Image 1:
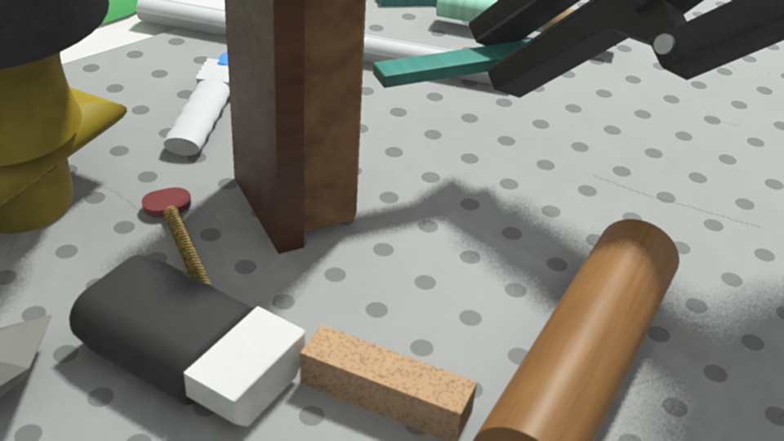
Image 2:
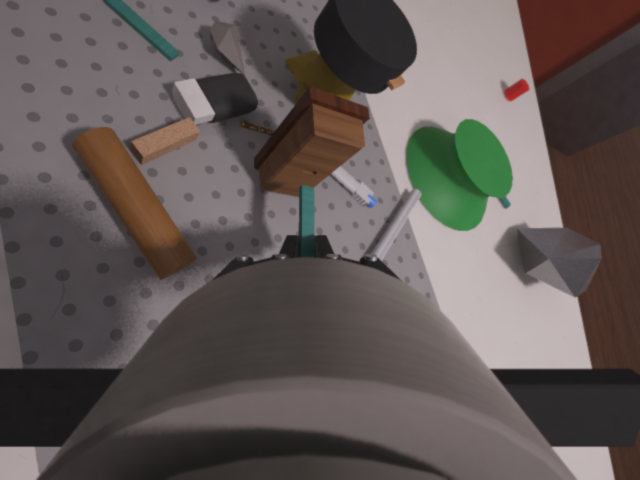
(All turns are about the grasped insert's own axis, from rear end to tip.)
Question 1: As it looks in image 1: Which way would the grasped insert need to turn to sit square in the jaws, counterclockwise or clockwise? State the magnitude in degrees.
31° clockwise
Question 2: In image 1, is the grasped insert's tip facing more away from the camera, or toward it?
Toward
